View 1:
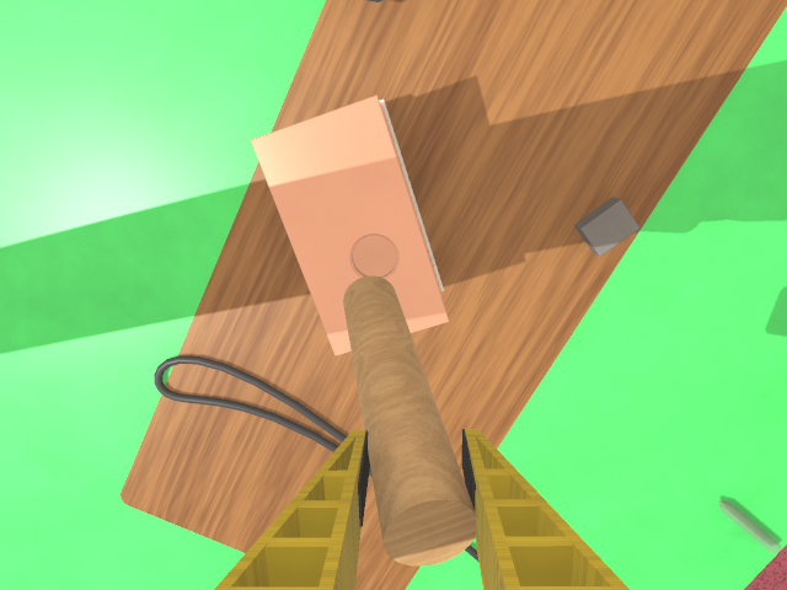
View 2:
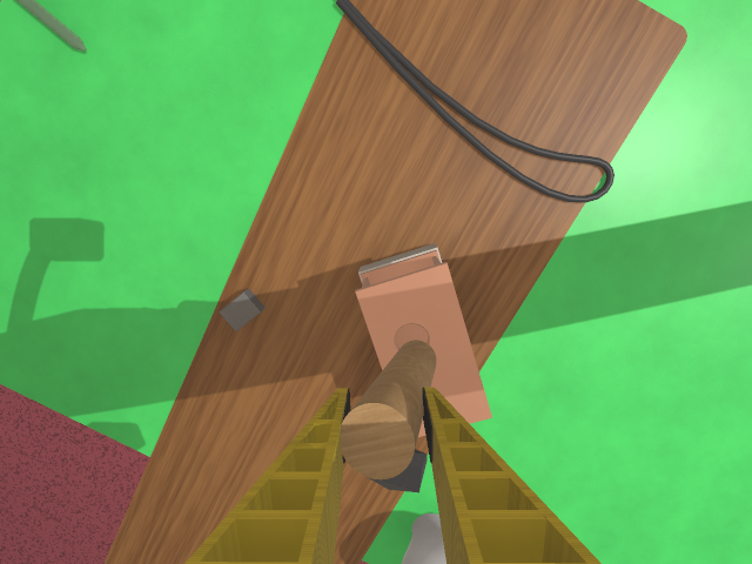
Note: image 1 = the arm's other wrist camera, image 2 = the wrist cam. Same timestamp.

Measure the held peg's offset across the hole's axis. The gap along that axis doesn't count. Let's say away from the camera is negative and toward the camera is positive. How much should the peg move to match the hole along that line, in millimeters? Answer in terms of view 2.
-6.7 mm
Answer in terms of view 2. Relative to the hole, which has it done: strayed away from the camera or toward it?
toward
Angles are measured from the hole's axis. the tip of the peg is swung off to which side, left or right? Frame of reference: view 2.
right
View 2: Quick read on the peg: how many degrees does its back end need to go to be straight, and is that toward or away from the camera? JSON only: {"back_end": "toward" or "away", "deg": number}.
{"back_end": "away", "deg": 13}
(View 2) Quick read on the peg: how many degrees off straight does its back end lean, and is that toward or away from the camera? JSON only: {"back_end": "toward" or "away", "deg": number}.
{"back_end": "toward", "deg": 13}
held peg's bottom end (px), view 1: (370, 299)
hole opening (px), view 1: (374, 258)
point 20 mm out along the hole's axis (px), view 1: (372, 267)
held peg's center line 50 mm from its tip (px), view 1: (389, 372)
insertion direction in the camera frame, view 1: [0.01, -0.29, 0.96]
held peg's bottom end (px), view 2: (416, 360)
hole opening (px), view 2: (411, 340)
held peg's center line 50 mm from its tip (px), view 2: (404, 384)
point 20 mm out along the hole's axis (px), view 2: (413, 352)
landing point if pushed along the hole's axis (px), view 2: (411, 331)
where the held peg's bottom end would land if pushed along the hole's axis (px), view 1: (375, 271)
